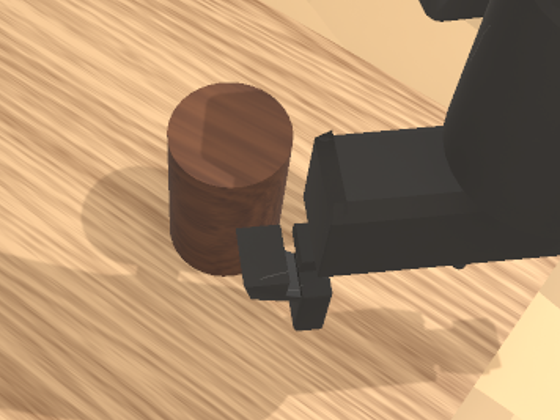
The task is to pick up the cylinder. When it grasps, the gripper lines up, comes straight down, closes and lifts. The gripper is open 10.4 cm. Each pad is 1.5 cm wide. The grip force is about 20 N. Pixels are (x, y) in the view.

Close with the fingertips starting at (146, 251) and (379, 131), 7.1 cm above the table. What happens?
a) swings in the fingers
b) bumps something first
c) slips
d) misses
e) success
c
